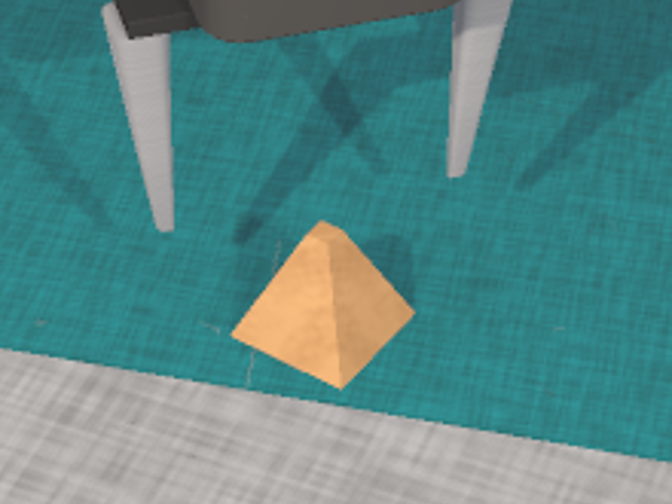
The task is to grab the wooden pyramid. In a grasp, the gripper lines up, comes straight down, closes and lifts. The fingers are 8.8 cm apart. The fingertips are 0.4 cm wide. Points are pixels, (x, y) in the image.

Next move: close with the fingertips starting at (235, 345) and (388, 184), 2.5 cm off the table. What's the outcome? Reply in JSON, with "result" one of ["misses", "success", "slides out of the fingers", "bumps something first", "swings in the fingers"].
{"result": "success"}
